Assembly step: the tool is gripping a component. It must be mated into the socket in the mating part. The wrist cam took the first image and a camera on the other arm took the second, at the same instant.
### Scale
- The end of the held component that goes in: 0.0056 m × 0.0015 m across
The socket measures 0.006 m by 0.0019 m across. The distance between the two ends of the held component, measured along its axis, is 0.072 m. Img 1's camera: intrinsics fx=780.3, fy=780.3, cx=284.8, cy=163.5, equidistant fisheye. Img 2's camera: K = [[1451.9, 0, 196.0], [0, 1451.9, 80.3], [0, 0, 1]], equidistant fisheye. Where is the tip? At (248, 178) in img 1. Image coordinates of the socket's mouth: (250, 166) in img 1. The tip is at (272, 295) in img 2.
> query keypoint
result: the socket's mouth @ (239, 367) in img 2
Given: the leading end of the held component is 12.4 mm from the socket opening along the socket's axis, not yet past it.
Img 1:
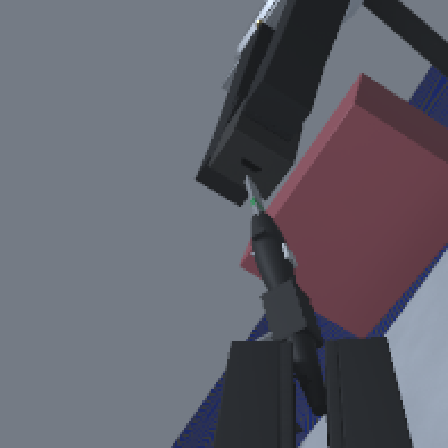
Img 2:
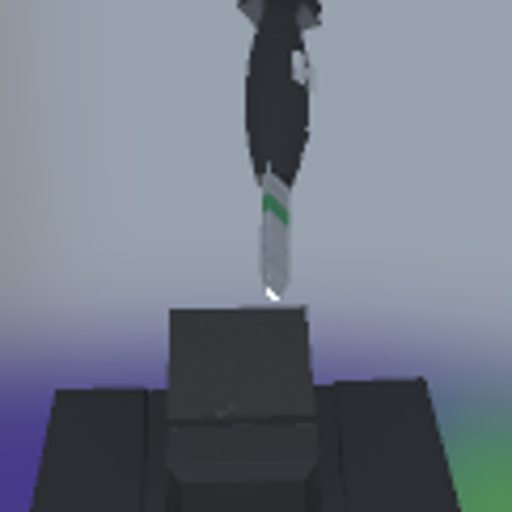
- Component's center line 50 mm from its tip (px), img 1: (294, 327)
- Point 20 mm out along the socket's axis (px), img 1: (236, 206)
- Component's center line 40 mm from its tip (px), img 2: (279, 24)
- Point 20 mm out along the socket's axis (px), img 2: (236, 253)
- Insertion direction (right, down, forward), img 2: [0.00, 0.55, -0.84]
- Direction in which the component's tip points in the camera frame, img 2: [-0.05, 0.83, -0.56]
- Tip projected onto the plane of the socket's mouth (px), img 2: (276, 368)
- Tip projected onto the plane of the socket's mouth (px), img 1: (256, 154)
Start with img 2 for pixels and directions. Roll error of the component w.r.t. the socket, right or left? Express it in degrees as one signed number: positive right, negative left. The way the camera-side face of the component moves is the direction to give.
-29.1
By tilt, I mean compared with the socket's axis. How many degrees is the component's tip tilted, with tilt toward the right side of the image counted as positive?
-4.1°
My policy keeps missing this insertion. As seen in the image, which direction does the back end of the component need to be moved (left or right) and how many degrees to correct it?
Left, 4.1 degrees
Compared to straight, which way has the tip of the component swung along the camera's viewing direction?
Away from the camera
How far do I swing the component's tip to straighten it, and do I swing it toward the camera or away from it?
22.4°, toward the camera
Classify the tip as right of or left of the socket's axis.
Right
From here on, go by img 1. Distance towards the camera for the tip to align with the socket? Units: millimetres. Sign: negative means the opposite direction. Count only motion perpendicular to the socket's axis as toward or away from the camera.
-4.1
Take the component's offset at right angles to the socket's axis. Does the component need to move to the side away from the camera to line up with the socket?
Yes
